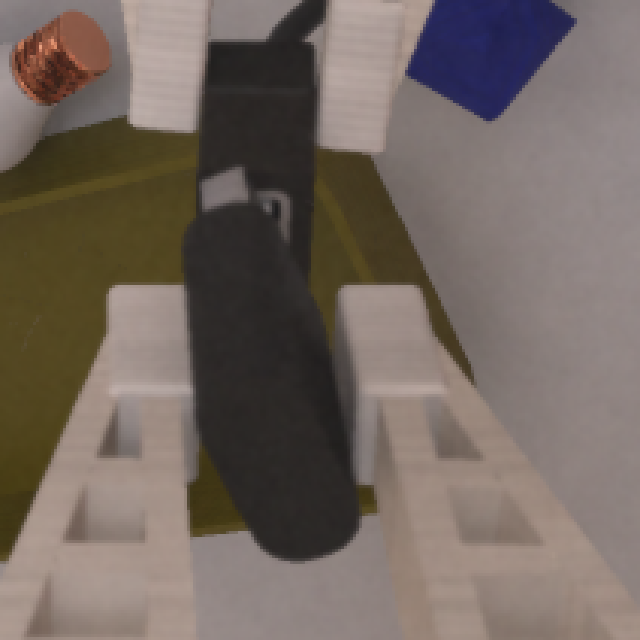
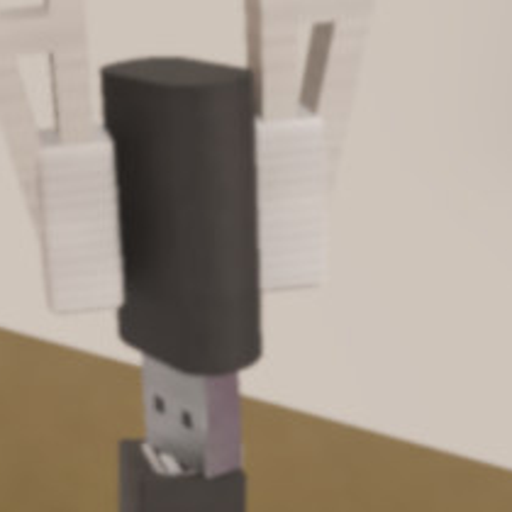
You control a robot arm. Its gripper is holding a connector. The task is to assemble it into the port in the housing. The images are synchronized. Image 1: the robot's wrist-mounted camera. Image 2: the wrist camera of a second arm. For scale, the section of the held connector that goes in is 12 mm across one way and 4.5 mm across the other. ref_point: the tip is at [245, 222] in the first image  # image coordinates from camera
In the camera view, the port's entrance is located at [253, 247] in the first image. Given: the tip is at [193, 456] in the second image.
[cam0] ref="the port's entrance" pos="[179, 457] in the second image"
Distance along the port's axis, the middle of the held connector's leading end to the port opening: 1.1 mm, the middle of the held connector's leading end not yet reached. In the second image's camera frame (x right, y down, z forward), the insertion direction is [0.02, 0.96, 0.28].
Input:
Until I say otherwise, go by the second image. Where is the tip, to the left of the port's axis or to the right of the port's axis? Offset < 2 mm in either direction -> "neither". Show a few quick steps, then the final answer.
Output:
Tip at [193, 456], port at [179, 457]
Gap along the axis ≈ 1.1 mm
Pushed straight in, it lands at [193, 466]
Its miss has a component of 14.1 px to the right
Scale that way ≈ 9.36 px/mm
Offset = 14.1 / 9.36 = 1.5 mm
=> neither

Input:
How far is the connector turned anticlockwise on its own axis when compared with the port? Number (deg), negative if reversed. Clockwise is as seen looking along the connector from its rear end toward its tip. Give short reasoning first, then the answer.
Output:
Across its tip, its midline runs from [175, 461] to [211, 450]
Matched to the port, that would run from [172, 458] to [214, 453]
So it's rolled about 24° anticlockwise
=> 24

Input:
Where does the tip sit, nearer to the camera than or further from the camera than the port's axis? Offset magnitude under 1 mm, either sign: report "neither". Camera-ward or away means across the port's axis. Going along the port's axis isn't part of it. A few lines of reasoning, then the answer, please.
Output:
The second image: tip at [193, 456], port at [179, 457]
The first image: tip at [245, 222], port at [253, 247]
Let g be the gap along the axis, d the offset away from the second image's camera, and s the offset to the right in the second image
s ≈ 1.5 mm
In the second image it looks 0.1 mm out along the axis: 0.97 g + 0.24 d = 0.1
In the first image it looks -2.4 mm out along the axis: 0.64 g + 0.76 d - 0.12 s = -2.4
Solving: g = 1.0 mm, d = -3.8 mm
=> nearer

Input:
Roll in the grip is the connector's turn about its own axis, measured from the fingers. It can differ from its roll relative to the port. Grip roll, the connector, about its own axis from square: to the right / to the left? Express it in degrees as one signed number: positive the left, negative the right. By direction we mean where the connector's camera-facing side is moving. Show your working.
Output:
Across its tip, its midline runs from [175, 461] to [211, 450]
Square in the fingers, that would run from [172, 458] to [214, 454]
So it's rolled about 25° to the right
=> -25

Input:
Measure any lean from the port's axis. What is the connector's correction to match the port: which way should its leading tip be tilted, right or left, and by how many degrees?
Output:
Left, 4 degrees

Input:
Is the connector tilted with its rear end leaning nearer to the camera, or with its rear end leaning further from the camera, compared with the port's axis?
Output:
nearer

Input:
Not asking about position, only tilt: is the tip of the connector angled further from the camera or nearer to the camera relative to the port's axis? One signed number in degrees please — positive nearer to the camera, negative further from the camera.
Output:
-10

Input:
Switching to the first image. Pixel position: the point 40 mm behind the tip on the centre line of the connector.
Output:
[279, 471]

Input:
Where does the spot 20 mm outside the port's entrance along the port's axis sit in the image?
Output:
[247, 388]

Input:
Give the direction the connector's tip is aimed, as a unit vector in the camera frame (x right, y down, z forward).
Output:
[0.04, -0.48, 0.88]

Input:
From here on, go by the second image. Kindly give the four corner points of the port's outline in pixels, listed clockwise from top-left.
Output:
[148, 445], [193, 443], [212, 470], [165, 472]

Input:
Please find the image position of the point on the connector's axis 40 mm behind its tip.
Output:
[173, 70]

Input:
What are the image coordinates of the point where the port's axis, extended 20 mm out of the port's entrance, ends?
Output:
[182, 272]

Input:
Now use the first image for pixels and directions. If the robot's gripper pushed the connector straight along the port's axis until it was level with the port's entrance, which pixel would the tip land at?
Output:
[245, 215]

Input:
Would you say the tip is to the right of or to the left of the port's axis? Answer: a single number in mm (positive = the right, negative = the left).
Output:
-0.9
